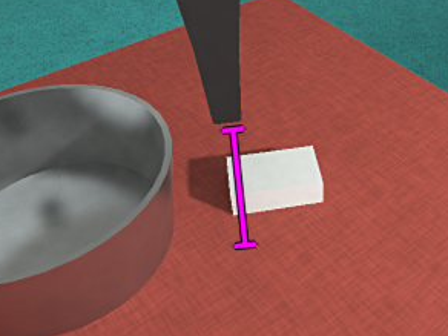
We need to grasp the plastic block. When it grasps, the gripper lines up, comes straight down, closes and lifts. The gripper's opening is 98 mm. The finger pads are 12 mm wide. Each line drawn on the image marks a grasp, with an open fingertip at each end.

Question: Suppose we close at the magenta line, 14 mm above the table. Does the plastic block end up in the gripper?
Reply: Yes
